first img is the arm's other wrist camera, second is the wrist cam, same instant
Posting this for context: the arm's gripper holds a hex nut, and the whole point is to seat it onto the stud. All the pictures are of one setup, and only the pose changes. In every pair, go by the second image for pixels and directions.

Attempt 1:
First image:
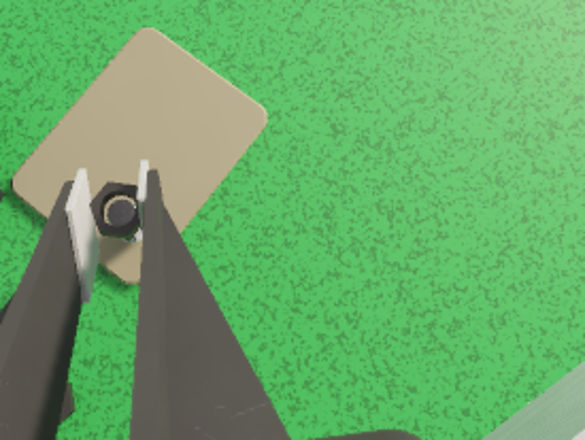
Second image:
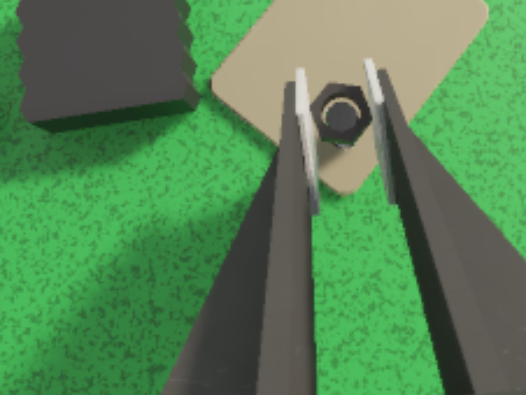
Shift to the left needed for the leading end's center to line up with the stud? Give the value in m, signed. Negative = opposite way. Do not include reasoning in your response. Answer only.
0.000
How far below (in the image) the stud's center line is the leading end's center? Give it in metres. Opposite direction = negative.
0.000
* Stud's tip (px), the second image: (341, 117)
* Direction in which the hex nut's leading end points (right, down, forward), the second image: [0.05, 0.29, 0.96]
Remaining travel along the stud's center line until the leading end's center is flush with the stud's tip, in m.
Unclear at this size: about 0.000 to 0.008 m. A closer look would help.

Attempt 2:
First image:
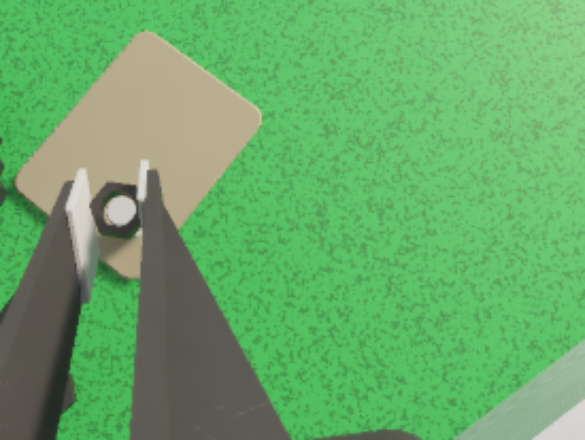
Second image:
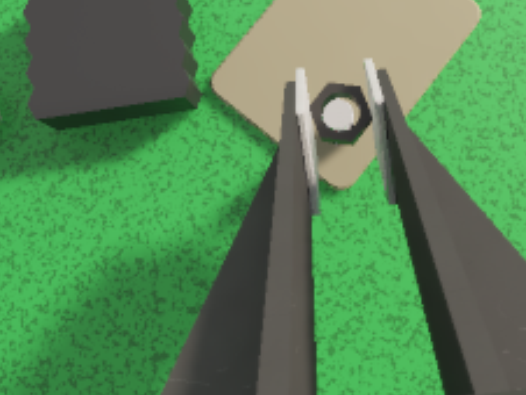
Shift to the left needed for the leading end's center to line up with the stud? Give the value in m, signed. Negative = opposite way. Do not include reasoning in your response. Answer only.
0.001
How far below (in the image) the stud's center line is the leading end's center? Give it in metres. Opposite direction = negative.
0.002
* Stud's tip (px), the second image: (337, 114)
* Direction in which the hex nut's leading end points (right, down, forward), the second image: [0.07, 0.29, 0.96]
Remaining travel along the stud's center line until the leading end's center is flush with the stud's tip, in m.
Unclear at this size: about 0.000 to 0.017 m. A closer look would help.
